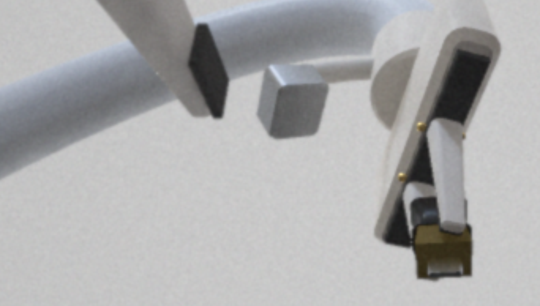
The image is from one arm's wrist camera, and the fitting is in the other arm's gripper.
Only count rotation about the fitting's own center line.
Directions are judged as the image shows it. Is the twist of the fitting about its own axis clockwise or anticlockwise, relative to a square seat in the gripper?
Anticlockwise
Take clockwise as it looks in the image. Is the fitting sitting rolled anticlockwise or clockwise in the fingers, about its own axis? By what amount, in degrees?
20° anticlockwise
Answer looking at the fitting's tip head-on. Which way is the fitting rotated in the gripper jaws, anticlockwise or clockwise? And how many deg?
20° anticlockwise
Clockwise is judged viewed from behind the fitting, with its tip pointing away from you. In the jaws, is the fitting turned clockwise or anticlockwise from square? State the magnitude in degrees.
20° clockwise
